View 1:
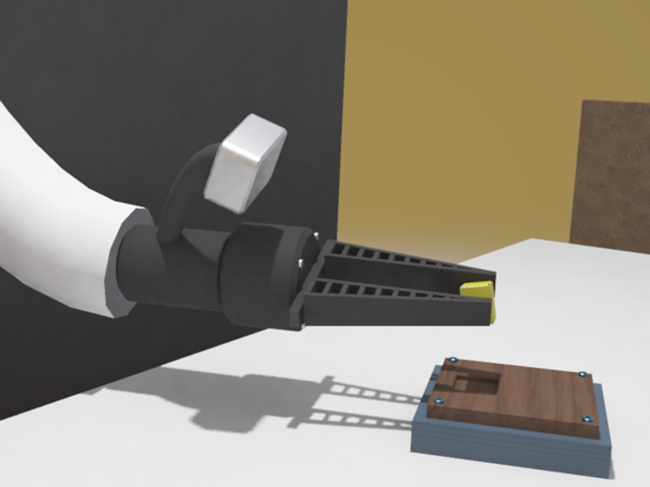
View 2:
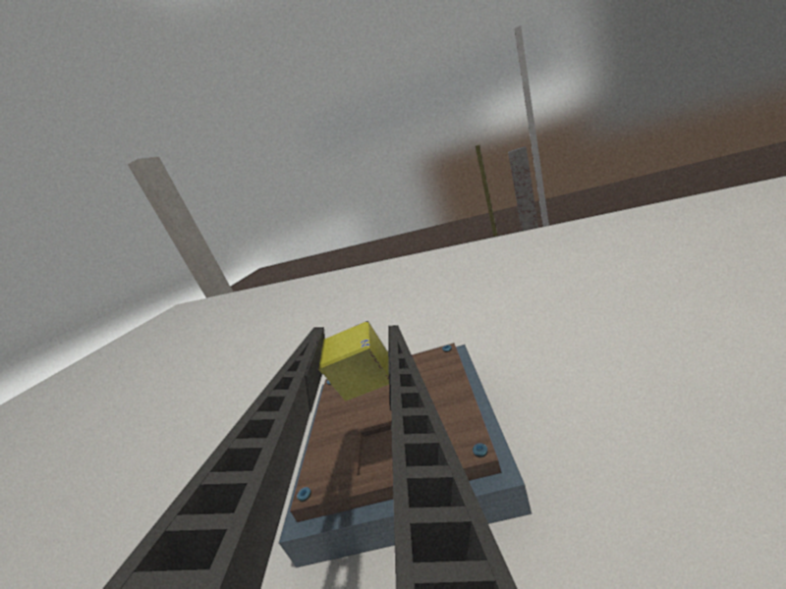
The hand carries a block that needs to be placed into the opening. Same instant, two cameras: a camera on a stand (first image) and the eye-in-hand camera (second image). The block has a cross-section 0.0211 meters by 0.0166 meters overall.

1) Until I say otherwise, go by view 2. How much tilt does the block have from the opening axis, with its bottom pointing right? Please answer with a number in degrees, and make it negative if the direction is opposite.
10

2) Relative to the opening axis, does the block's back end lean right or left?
Left

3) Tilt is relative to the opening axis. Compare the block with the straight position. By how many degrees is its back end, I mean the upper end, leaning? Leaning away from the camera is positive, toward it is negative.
-8°

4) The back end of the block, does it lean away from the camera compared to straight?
No
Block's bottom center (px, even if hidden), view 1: (480,323)
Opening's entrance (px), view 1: (475,382)
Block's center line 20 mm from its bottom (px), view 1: (476,287)
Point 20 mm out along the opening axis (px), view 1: (478,349)
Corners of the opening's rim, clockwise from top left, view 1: (456,372), (498,377), (495,393), (451,388)
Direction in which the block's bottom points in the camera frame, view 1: [0.11, 0.99, 0.02]
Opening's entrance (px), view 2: (387,443)
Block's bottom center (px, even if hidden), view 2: (369,378)
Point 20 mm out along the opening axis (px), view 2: (373,410)
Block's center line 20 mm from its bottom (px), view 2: (346,346)
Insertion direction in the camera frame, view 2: [0.31, 0.88, 0.37]
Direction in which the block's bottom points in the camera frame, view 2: [0.41, 0.75, 0.52]
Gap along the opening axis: 36.5 mm
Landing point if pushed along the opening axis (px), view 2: (395,440)
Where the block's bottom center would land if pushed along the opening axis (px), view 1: (475,385)
